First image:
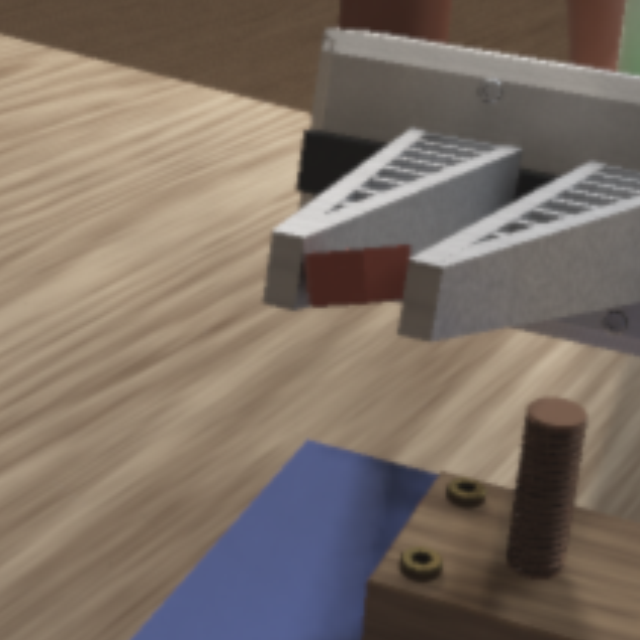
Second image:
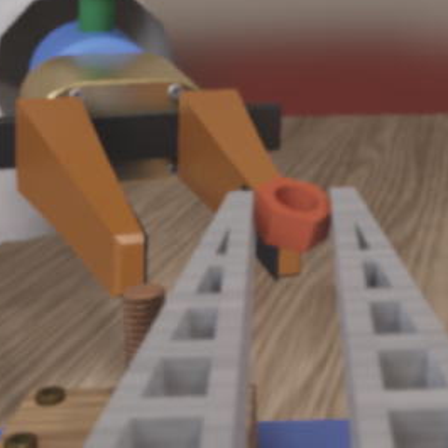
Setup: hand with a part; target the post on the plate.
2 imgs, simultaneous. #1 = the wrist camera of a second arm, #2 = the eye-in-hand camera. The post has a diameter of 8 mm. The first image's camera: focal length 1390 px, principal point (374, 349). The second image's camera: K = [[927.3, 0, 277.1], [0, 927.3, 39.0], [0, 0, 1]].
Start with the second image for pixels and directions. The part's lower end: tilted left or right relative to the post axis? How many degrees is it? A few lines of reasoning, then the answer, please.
Lower end at (287, 230)
10 mm back along its center line: (301, 183)
If it were straight, that would be at (285, 175)
The difference has a component of 13.8 px right
At about 5.53 px/mm, that's 13.8 / 5.53 = 2.5 mm
Its top leans asin(2.5 / 10) = 14° that way, so its lower end points left
Answer: left, 14°
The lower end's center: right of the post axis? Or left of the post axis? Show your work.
Lower end at (287, 230), post at (144, 289)
Gap along the axis ≈ 9.6 mm
Pushed straight on, it lands at (289, 281)
Its miss has a component of 145.7 px right
Scale that way ≈ 5.51 px/mm
Offset = 145.7 / 5.51 = 26.4 mm
Answer: right
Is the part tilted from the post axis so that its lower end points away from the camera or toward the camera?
away
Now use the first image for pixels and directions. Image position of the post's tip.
(557, 411)
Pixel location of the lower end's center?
(360, 302)
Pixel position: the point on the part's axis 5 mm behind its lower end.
(357, 263)
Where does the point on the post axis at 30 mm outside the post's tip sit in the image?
(590, 186)
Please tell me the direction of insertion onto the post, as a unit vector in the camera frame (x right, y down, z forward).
[-0.07, 0.89, 0.46]
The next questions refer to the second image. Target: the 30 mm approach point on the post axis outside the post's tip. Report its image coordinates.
(136, 125)
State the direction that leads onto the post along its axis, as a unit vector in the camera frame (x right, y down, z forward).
[0.04, 1.00, 0.04]
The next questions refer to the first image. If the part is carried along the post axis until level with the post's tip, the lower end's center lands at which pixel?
(356, 369)
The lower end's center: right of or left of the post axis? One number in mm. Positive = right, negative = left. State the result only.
-25.9
